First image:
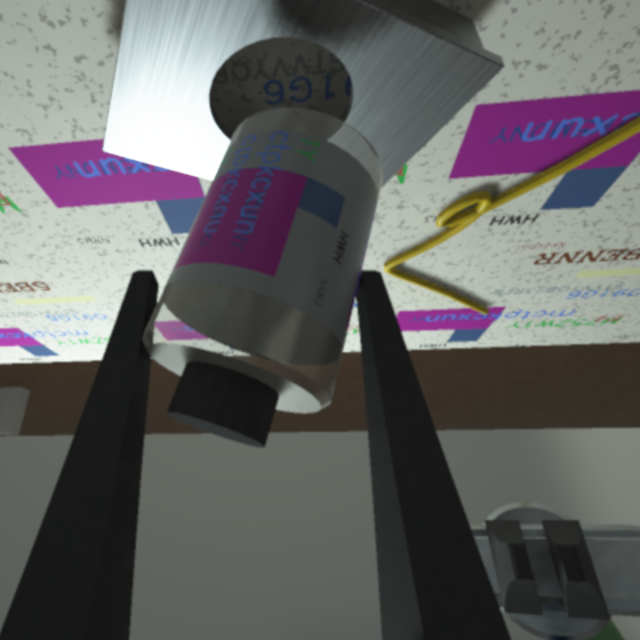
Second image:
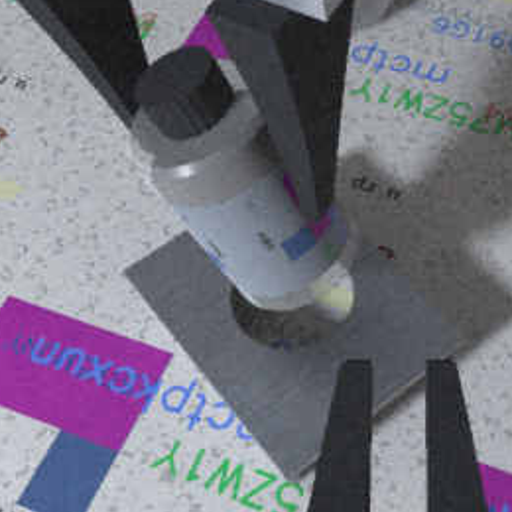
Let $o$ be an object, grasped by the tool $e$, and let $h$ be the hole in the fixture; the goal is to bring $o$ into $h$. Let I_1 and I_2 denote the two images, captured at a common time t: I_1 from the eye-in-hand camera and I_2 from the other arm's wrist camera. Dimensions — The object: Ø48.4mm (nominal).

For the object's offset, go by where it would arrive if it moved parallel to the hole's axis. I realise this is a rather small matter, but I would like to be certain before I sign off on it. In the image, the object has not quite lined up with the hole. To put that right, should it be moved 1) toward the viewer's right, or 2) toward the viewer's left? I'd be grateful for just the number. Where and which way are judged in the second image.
2

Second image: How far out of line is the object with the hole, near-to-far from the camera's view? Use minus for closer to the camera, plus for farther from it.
-3.7 mm

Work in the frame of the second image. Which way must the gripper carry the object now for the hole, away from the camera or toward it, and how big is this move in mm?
Away from the camera, 3.7 mm.

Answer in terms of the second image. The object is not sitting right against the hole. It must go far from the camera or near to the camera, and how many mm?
Far from the camera, by 3.7 mm.

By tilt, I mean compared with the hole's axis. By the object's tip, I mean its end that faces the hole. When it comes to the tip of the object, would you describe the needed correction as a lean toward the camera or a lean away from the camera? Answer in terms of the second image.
Away

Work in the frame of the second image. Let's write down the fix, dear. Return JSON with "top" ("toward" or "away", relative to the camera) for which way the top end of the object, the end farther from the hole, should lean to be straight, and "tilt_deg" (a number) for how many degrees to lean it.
{"top": "toward", "tilt_deg": 10}

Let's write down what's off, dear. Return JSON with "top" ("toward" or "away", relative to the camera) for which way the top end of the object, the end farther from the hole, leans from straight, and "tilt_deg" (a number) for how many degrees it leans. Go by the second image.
{"top": "away", "tilt_deg": 10}

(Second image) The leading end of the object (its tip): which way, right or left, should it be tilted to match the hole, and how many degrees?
Left, 14°
